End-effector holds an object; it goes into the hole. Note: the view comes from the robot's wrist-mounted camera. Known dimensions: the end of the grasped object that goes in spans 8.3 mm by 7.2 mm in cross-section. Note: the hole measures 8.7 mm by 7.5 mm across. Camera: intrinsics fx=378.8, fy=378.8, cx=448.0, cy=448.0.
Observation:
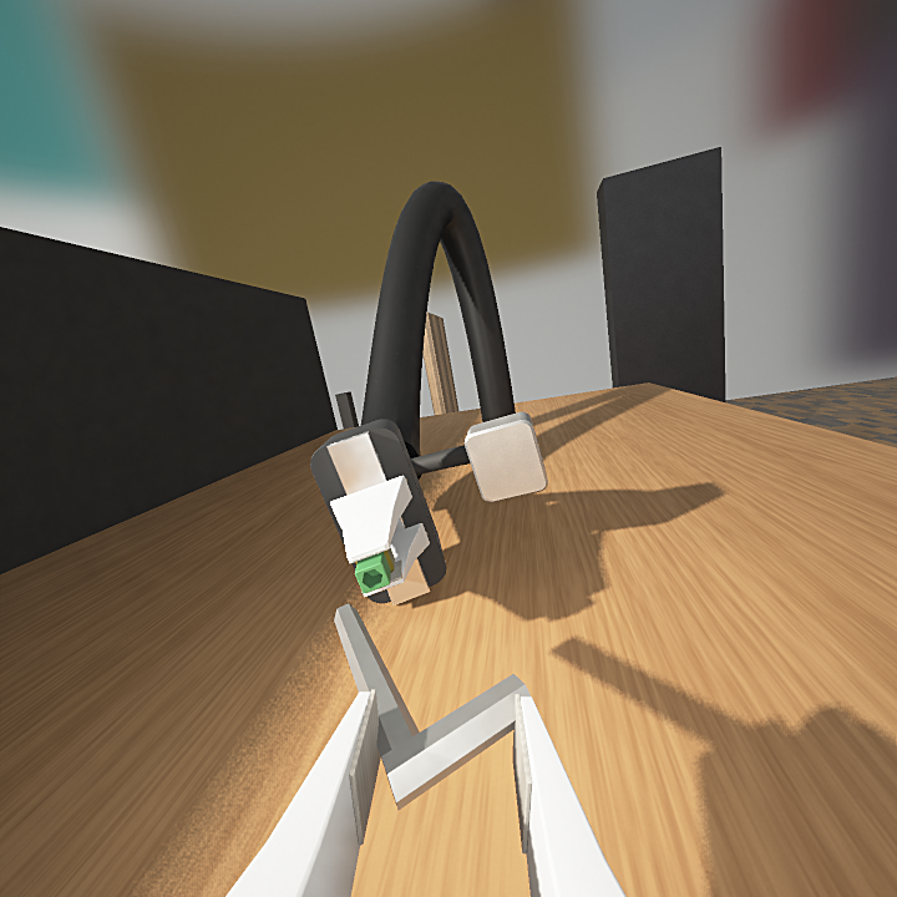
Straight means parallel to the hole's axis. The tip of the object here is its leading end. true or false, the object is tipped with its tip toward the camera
false
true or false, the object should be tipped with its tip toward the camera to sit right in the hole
true
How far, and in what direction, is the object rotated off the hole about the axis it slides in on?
6 degrees clockwise
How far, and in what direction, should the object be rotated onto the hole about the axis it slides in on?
6 degrees counterclockwise
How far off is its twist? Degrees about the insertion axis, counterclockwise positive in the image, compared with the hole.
-6
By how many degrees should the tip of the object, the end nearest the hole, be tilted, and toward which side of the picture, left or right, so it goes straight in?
15° to the right
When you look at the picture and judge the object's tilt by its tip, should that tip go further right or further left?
The tip should go further right.
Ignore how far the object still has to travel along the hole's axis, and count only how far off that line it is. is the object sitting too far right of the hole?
no
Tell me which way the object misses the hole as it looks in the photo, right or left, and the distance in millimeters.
Left, 7.3 millimeters
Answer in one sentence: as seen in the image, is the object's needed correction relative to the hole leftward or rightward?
Its needed correction is rightward.
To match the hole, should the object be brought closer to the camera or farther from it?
Closer
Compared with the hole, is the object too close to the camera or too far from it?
Too far
